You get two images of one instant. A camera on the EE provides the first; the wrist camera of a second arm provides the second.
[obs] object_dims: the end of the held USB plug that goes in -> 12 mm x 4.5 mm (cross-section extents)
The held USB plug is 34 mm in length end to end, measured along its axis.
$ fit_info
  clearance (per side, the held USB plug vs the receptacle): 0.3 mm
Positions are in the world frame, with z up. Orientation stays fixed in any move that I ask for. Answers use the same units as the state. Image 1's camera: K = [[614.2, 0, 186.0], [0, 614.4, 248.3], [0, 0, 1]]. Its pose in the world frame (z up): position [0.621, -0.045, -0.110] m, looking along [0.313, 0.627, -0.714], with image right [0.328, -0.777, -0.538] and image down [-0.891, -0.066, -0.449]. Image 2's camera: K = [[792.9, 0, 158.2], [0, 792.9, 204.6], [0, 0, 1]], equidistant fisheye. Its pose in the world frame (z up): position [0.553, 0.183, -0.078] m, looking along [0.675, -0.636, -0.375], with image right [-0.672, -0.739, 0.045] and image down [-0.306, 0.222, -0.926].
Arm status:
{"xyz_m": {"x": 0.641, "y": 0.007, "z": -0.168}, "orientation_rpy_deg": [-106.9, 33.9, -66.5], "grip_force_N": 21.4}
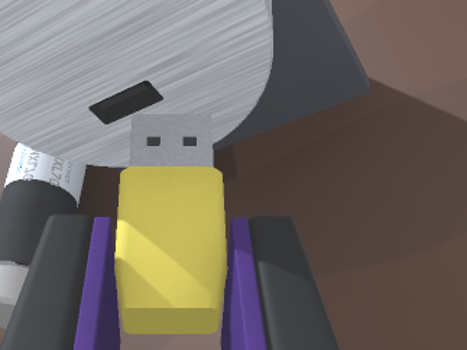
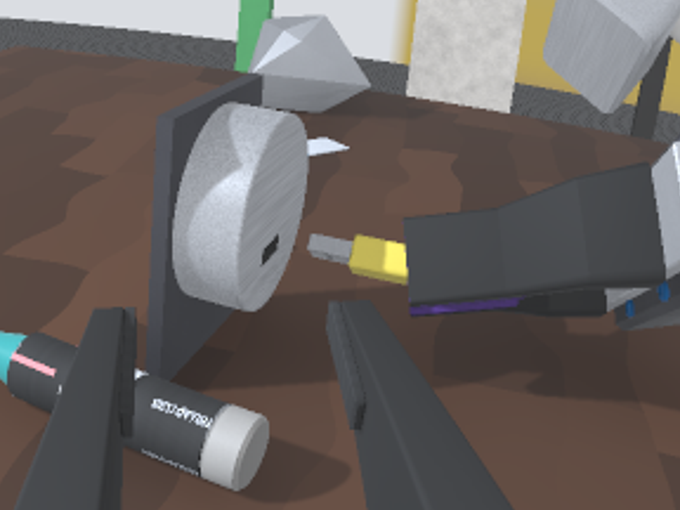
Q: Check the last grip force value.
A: 21.4 N

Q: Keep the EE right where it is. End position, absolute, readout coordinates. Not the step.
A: {"x": 0.641, "y": 0.007, "z": -0.168}
